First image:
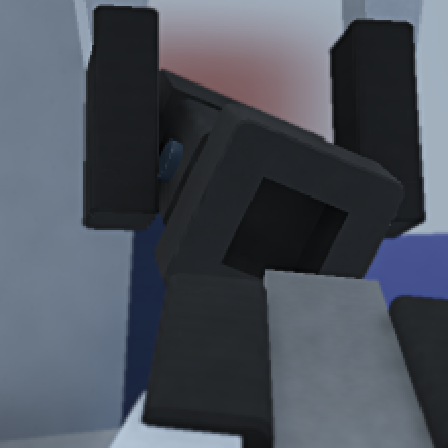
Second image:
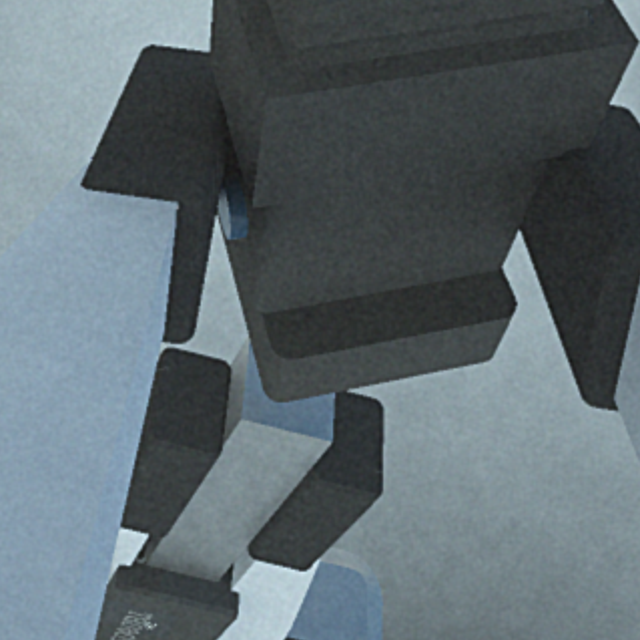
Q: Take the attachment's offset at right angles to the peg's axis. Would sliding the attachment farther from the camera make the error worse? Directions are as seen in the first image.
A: No
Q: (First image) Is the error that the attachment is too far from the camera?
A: No
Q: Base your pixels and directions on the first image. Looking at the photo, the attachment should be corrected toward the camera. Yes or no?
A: No
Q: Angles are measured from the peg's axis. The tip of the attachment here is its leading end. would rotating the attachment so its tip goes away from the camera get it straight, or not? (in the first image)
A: no
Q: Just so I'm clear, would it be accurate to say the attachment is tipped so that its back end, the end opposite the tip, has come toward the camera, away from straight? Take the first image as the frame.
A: Yes
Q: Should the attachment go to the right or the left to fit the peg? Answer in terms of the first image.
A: It should go to the right.
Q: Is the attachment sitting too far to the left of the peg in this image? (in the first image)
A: Yes
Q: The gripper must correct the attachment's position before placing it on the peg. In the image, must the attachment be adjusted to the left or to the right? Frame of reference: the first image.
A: To the right
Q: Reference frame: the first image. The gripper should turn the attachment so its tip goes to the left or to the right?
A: So the tip goes to the left.
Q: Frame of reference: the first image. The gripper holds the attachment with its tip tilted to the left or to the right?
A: The tip is tilted to the right.
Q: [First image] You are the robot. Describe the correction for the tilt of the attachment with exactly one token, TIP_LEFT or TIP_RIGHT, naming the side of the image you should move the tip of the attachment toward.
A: TIP_LEFT
